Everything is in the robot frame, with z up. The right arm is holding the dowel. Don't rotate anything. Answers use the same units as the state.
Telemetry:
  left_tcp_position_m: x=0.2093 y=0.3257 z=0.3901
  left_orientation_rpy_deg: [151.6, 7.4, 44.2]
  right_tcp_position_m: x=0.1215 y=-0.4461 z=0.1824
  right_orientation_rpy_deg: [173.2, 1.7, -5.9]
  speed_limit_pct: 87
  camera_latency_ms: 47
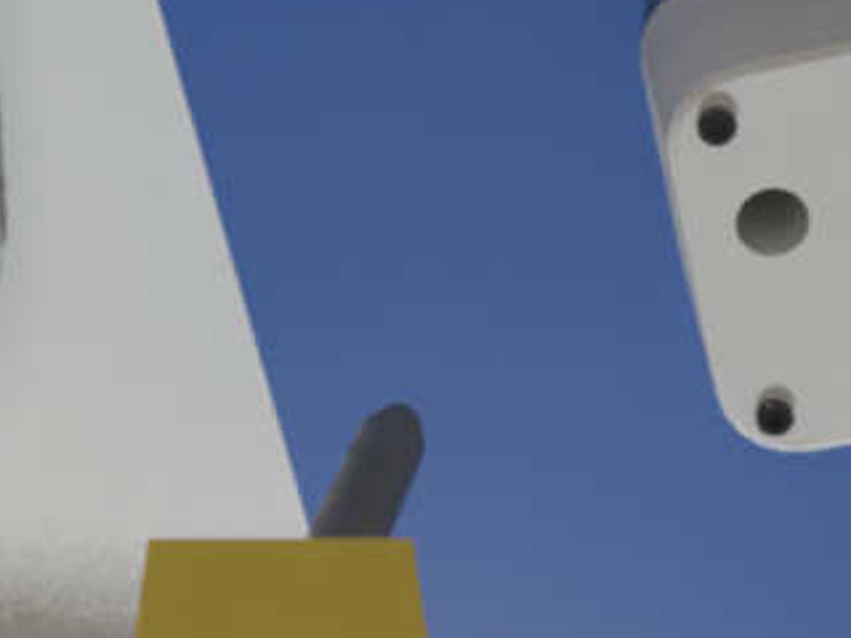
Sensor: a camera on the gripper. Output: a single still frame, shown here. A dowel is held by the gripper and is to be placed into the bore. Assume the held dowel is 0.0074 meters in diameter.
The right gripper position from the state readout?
x=0.1215 y=-0.4461 z=0.1824

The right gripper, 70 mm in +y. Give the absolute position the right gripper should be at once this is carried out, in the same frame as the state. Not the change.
x=0.1215 y=-0.3761 z=0.1824
